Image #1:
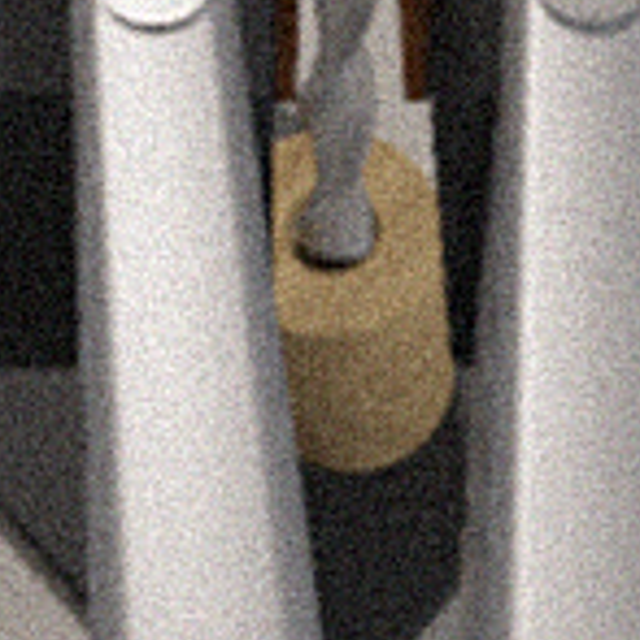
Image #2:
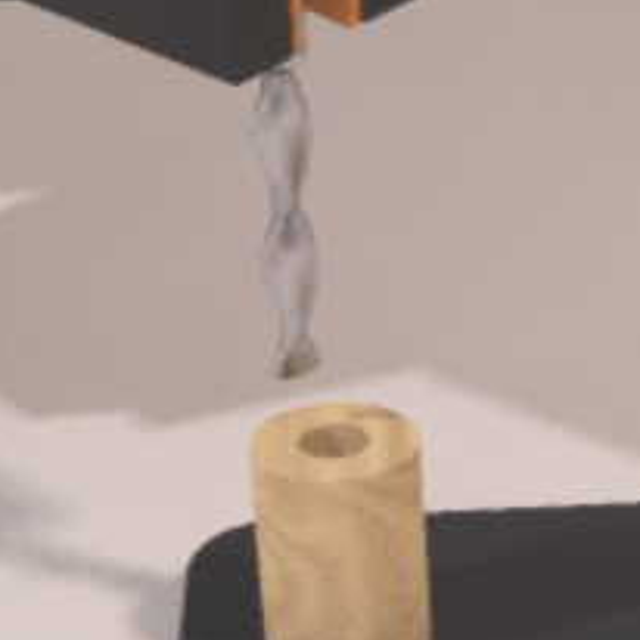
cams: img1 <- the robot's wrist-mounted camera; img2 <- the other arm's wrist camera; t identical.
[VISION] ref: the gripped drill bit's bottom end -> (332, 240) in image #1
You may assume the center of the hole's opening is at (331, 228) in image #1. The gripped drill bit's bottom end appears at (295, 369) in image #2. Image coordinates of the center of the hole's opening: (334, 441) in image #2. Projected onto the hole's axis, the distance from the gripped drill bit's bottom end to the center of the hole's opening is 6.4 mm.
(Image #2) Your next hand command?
Swing the gripped drill bit's rear end 8° away from the camera, pivoting on its lower end. Shift the gripped drill bit 3 mm right and 3 mm towards the camera. Then slide it straight in.
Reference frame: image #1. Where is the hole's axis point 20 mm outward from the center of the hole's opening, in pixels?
(311, 80)
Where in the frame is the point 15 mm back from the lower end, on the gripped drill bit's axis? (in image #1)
(335, 102)
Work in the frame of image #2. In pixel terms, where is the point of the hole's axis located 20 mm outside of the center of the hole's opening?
(319, 246)
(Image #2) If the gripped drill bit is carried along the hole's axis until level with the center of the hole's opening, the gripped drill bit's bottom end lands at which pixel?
(300, 429)
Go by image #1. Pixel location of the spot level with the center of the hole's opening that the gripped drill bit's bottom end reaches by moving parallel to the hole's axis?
(338, 284)
